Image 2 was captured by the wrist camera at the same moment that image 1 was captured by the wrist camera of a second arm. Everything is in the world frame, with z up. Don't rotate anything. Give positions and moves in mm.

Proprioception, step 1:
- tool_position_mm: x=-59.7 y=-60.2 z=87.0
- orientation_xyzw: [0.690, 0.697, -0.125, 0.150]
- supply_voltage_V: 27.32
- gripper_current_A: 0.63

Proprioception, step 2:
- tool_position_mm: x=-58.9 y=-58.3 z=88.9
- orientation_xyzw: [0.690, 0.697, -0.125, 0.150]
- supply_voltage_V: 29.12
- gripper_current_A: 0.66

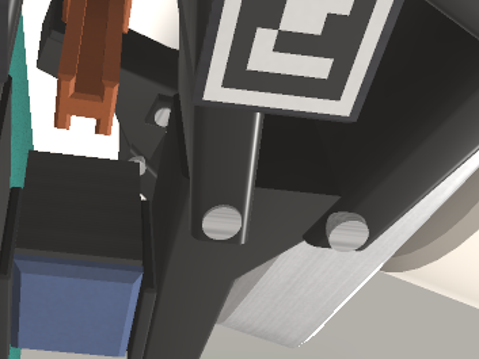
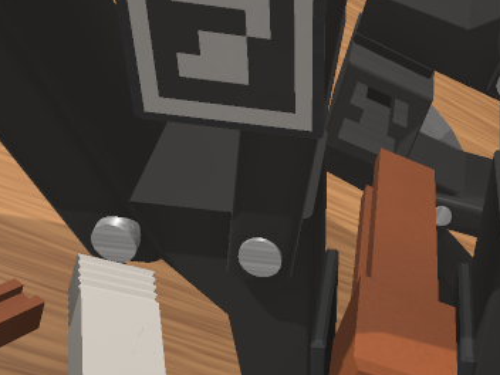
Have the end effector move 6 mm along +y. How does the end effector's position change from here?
x=0.0 y=6.0 z=0.0

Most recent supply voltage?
29.12 V
